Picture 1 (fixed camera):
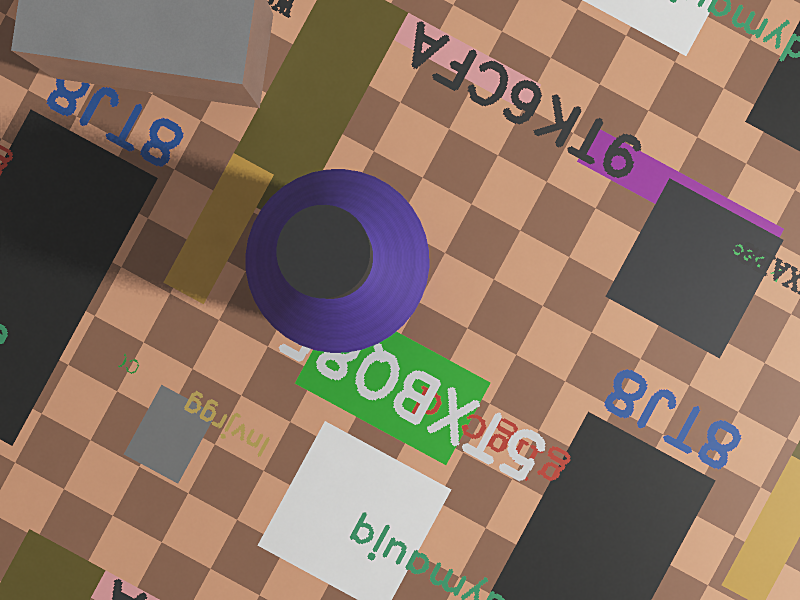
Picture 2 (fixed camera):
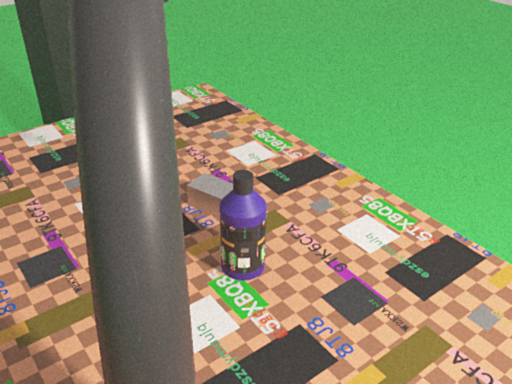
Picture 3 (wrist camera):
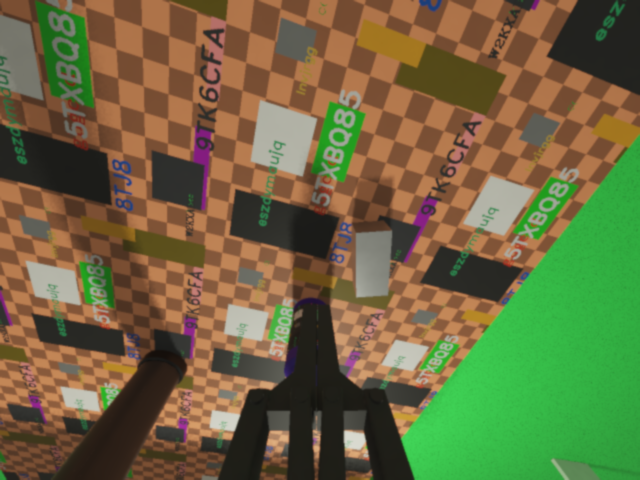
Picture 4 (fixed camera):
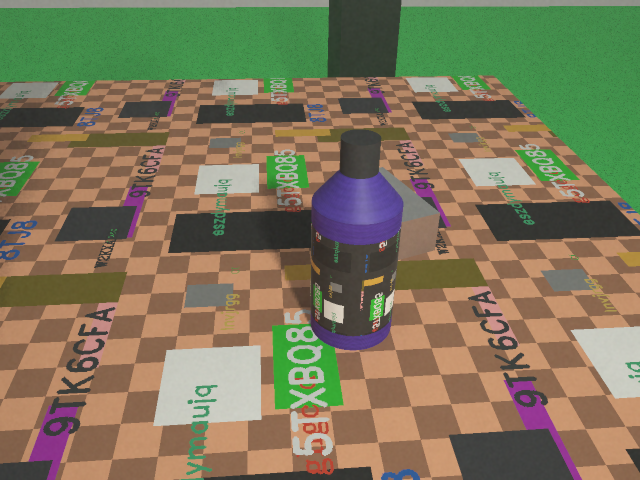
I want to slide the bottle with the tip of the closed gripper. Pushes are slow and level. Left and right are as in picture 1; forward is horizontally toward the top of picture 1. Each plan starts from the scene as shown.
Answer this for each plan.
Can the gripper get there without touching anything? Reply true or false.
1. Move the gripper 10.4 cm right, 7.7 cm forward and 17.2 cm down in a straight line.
true
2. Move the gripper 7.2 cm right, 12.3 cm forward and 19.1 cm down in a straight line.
true
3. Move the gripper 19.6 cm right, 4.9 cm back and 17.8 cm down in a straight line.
false
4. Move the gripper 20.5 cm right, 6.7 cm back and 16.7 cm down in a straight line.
false
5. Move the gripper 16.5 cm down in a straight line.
true
